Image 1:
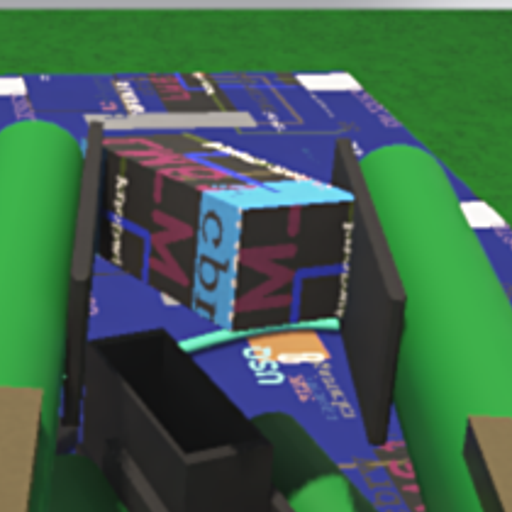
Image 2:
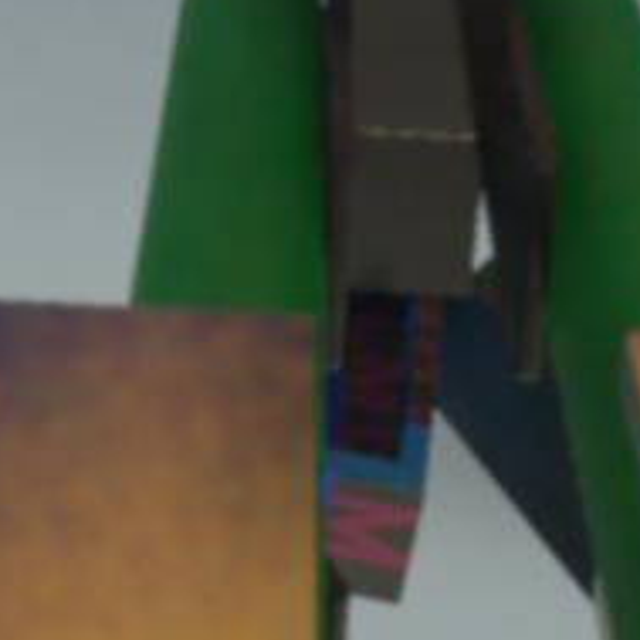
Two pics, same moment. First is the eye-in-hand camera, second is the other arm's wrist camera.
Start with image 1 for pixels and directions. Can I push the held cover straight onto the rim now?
No. Tilt the held cover's rear end 8.5° toward the camera, pivoting on its leading end. Turn it 6.4° clockwise, as seen from its rear end. Move the held cover 2.6 mm left and 1.4 mm toward the camera. Then slide it straight on.

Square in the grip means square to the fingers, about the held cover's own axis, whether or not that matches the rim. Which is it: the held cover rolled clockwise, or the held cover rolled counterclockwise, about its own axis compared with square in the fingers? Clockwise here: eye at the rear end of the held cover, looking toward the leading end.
Counterclockwise

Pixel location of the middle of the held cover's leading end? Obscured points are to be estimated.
[203, 278]

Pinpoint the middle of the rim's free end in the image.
[174, 389]

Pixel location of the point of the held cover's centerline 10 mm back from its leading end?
[210, 195]

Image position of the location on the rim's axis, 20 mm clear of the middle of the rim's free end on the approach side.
[184, 233]

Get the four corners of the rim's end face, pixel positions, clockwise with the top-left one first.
[86, 340], [163, 327], [273, 445], [186, 464]

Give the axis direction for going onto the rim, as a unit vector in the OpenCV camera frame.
[-0.06, 0.97, 0.24]

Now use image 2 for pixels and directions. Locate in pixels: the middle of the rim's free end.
[397, 194]

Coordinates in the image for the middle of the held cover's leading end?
[353, 326]

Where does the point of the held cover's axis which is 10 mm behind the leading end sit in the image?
[336, 408]

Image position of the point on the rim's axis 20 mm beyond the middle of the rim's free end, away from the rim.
[380, 385]

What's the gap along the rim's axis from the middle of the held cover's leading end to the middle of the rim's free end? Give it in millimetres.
13.9 mm

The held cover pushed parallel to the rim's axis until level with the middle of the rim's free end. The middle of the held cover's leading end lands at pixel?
[364, 192]

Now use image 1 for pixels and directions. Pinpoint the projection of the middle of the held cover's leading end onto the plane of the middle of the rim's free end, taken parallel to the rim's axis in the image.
[195, 385]

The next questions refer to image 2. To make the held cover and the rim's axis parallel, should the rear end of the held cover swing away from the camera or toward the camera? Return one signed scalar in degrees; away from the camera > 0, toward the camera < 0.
-6.8

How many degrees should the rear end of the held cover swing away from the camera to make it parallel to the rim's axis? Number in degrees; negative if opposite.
-6.8
